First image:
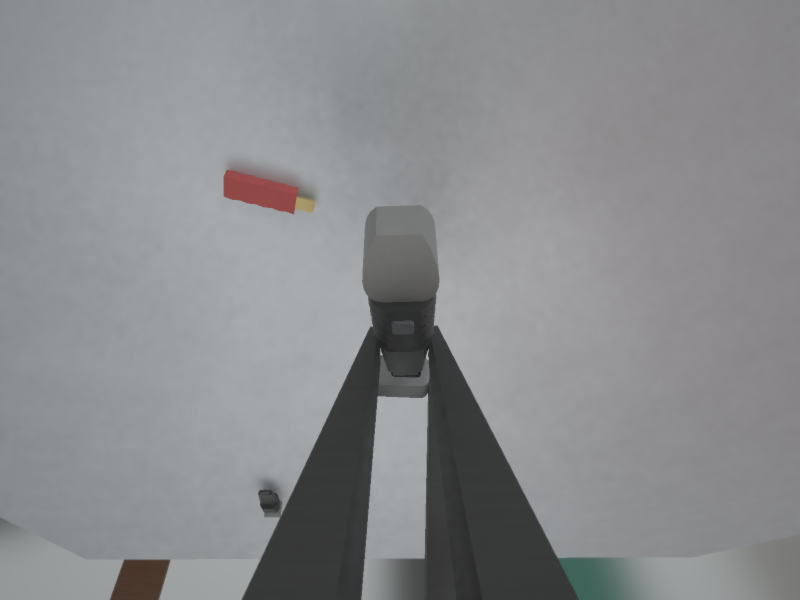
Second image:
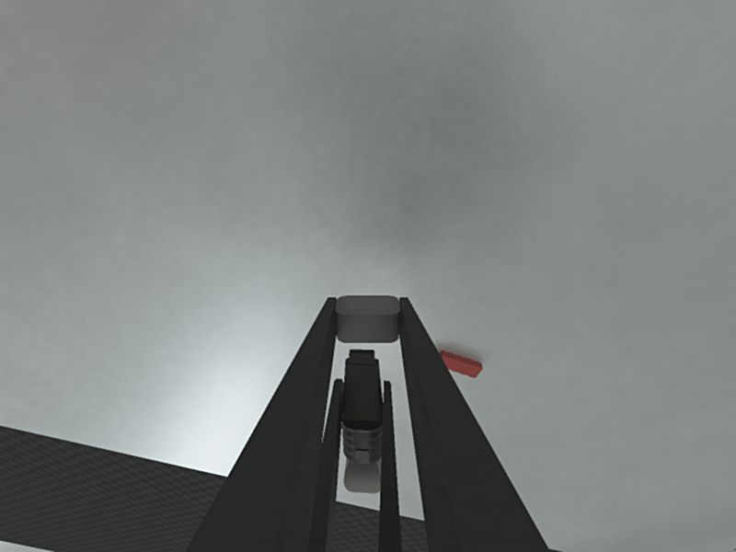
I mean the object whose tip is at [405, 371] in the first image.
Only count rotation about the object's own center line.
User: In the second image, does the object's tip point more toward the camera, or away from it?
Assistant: toward
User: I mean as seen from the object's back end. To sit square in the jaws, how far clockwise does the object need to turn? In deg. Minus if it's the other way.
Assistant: 0.0
